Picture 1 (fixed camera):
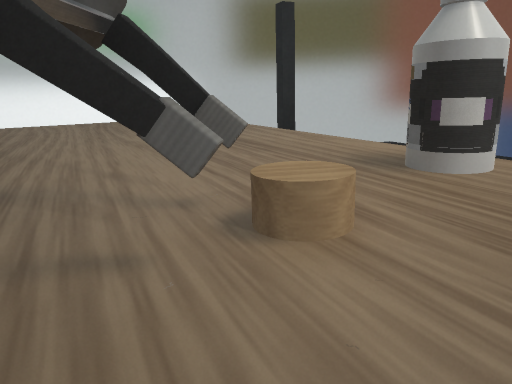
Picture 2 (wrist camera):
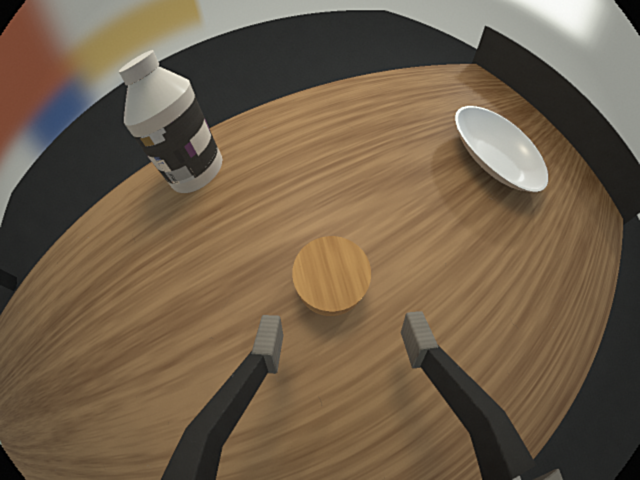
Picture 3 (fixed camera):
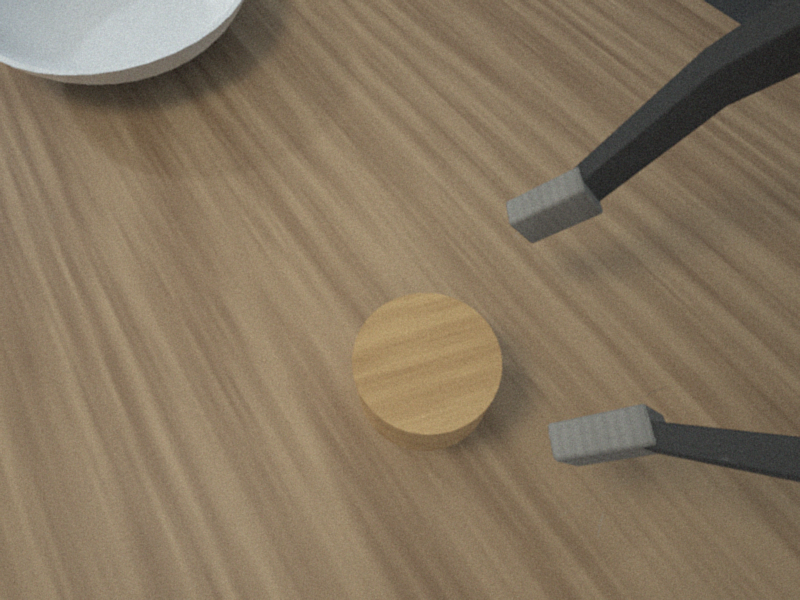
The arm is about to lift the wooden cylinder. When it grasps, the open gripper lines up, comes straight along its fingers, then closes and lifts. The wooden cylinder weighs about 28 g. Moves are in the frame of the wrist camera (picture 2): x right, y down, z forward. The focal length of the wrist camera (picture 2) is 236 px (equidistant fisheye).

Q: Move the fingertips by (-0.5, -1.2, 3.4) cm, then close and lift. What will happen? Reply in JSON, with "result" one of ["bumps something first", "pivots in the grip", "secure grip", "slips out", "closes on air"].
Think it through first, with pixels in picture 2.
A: Open fingertips: (282, 291) and (380, 290)
Their height above the table: 1.3 cm
Way in: clear.
The fingers overlap it by 1.9 cm from their tips.
Width at the pads: 4.6 cm
Once gripped, the pads press on it about 10° from head-on.
Weight: about 28 g
Center of mass: (331, 277)
The pads can hold that.
Answer: {"result": "secure grip"}

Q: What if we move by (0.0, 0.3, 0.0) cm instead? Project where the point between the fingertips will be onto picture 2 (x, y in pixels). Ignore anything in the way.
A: (343, 331)

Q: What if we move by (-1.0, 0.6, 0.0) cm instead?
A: (325, 336)

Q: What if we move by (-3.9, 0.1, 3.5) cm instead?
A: (279, 308)

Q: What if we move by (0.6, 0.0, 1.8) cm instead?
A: (350, 315)
